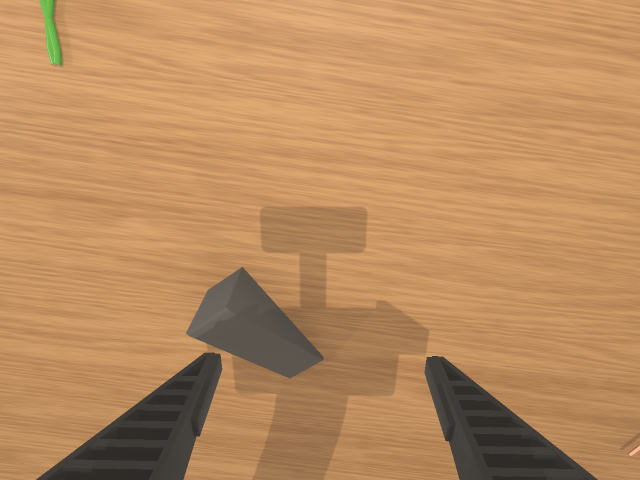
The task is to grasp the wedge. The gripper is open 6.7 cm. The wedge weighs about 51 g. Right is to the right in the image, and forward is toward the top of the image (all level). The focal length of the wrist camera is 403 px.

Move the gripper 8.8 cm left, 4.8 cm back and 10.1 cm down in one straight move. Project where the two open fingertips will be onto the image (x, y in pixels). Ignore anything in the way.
(124, 307) and (234, 308)

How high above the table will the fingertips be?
1.0 cm

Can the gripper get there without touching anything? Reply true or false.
false

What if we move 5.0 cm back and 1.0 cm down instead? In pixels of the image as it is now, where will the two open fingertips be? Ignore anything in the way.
(240, 440) and (406, 443)

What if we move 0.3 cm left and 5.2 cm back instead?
(228, 466) and (403, 470)

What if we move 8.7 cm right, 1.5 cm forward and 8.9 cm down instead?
(428, 220) and (560, 222)
